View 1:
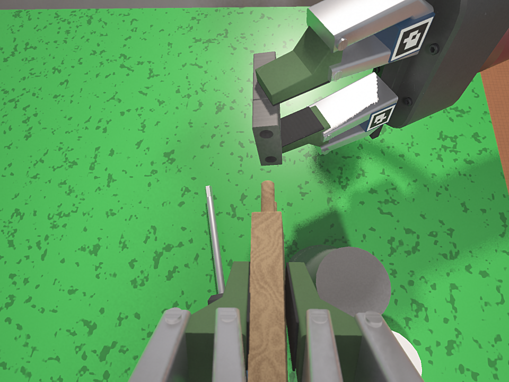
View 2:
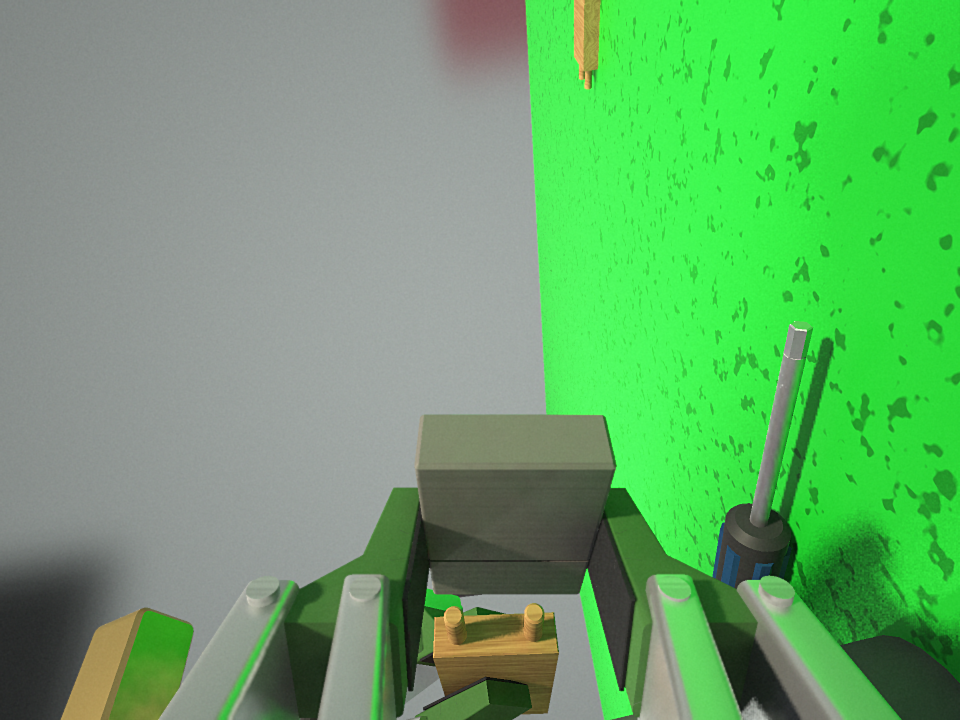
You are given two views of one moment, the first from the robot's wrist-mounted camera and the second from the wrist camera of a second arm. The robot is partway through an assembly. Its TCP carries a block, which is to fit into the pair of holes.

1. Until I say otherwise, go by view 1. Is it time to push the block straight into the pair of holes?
Not yet. Tilt the block's rear end 2.2° toward the camera, pivoting on its leading end. Shift the block 2.4 mm away from the camera. Then push it straight in.
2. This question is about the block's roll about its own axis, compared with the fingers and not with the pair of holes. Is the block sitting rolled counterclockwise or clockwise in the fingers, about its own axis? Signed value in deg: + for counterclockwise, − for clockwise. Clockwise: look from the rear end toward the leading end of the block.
7.1
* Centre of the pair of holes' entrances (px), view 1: (268, 147)
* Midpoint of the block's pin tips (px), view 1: (269, 193)
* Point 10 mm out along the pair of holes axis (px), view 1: (268, 165)
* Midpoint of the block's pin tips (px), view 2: (494, 614)
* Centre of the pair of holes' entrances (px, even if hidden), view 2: (505, 568)
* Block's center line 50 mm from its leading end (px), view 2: (497, 672)
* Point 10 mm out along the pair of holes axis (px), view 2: (504, 587)
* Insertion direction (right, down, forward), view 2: [0.00, -0.74, -0.67]
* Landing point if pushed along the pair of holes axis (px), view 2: (495, 570)
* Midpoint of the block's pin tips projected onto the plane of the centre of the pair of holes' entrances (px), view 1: (268, 144)
